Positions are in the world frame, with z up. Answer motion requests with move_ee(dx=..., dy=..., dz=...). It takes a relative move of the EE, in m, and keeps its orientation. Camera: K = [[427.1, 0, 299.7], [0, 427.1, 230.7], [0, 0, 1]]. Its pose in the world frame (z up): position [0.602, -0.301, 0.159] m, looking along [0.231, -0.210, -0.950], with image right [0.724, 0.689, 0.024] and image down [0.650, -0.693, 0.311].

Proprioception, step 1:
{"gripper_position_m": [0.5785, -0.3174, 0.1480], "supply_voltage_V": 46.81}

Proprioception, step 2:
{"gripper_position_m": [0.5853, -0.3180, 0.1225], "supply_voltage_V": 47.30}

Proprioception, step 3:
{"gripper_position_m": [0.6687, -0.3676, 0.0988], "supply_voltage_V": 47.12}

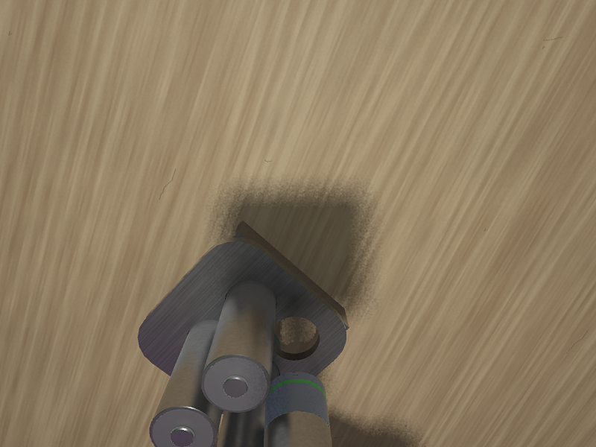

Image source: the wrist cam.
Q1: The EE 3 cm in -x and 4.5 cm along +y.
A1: move_ee(dx=-0.0300, dy=0.0450, dz=0.0000)
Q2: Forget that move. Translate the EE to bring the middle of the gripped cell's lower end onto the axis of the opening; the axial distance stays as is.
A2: move_ee(dx=0.0000, dy=0.0000, dz=0.0000)
